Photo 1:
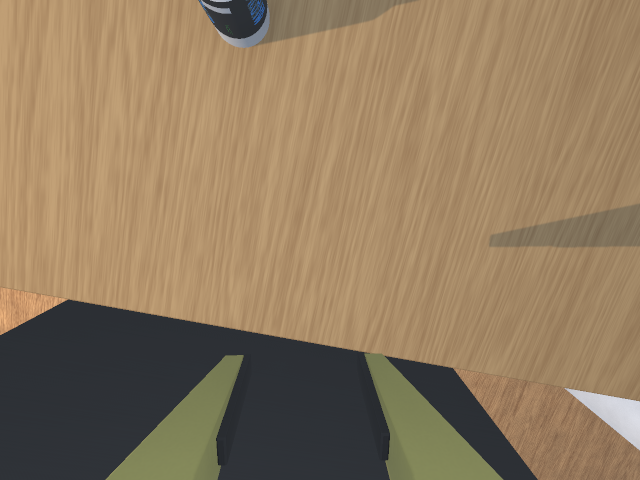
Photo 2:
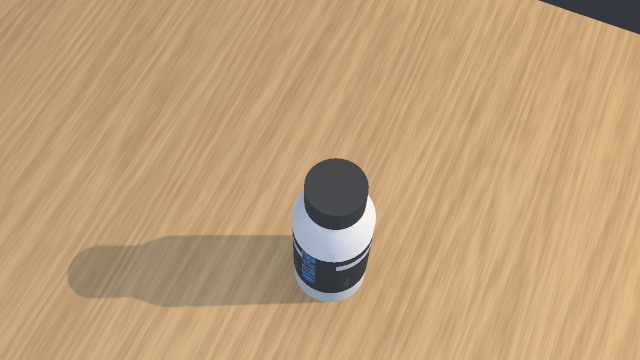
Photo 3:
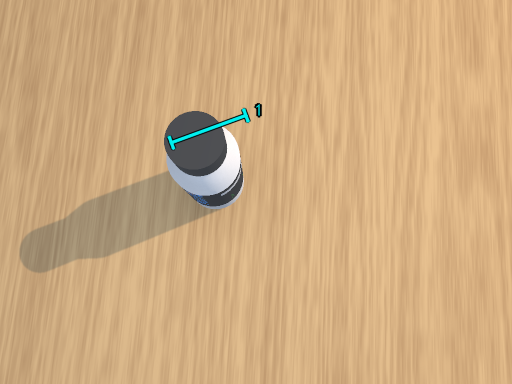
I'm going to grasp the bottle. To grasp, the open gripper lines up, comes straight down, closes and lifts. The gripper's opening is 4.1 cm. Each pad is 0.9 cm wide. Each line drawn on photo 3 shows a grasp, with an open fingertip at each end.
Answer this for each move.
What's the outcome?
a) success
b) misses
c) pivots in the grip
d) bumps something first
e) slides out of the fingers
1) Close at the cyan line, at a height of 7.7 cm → d
